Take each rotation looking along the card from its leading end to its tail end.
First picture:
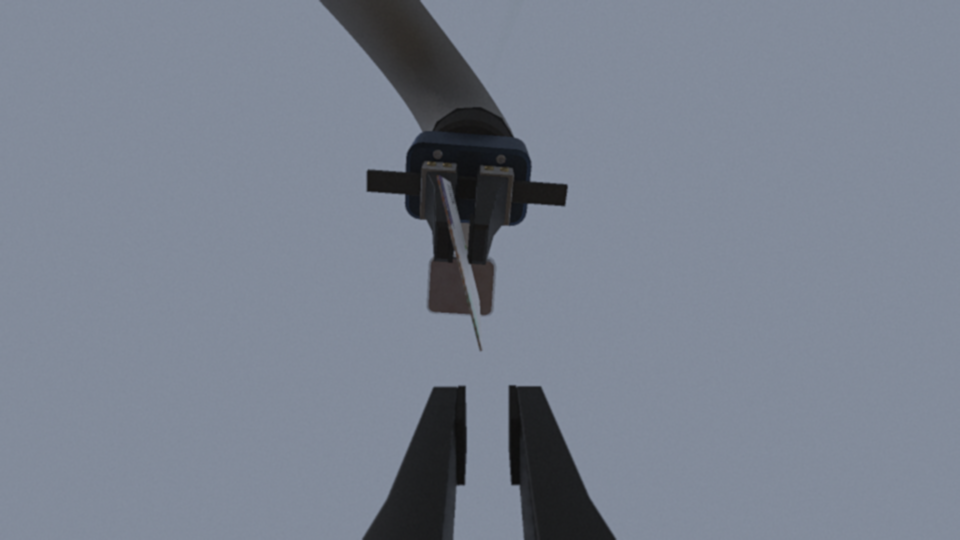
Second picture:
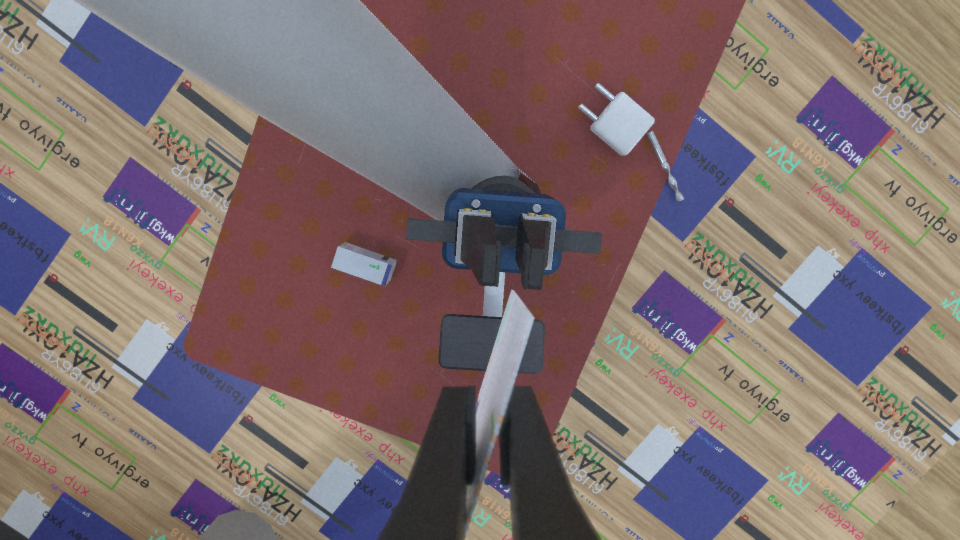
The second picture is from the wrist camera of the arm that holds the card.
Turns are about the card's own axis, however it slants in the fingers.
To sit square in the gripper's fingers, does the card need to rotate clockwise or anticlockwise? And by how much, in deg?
18° clockwise
